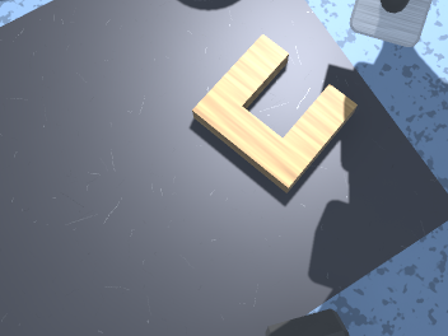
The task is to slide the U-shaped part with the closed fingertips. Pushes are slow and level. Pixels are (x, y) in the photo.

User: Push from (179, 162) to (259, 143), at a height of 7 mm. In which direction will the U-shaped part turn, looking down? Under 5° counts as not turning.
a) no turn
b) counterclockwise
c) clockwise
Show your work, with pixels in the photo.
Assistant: In the photo, it goes mostly right.
The center of mass is at (269, 116).
The push's line passes below the center of mass.
Pushing right, below the center of mass, turns it counterclockwise.
Answer: b
